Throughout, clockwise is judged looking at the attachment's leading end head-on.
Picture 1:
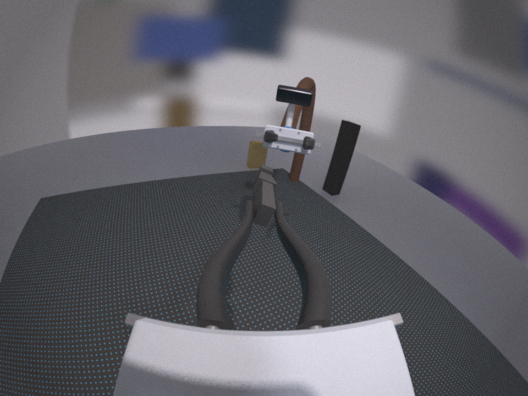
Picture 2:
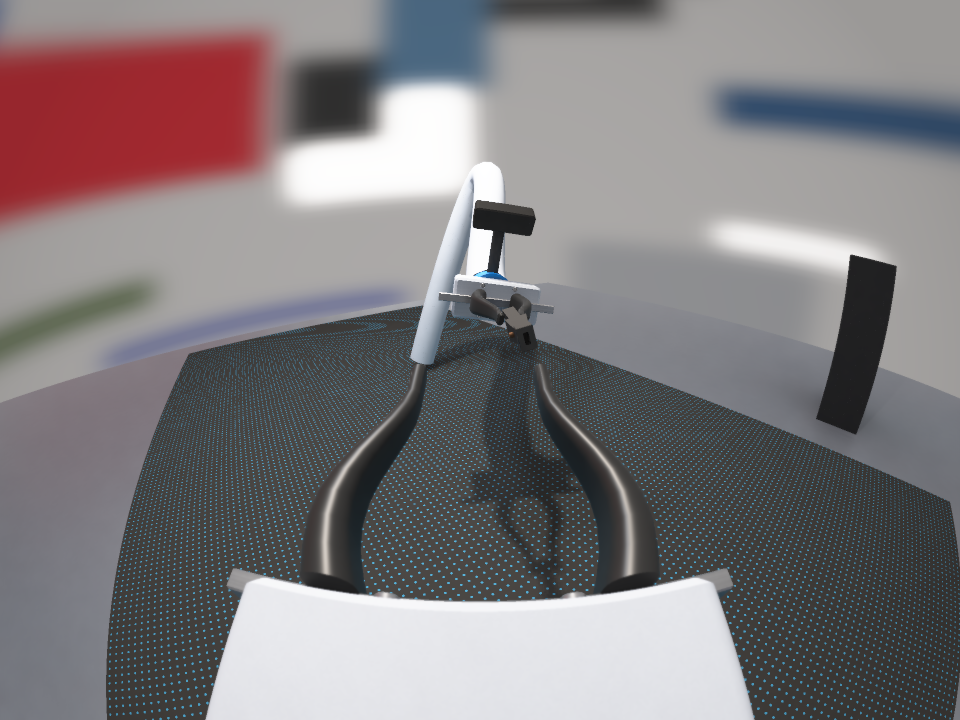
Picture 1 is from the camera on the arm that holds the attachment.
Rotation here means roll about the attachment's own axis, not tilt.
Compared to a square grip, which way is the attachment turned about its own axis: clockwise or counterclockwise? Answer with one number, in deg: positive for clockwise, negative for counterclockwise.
-23.7

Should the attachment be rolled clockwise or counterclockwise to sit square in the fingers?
Clockwise
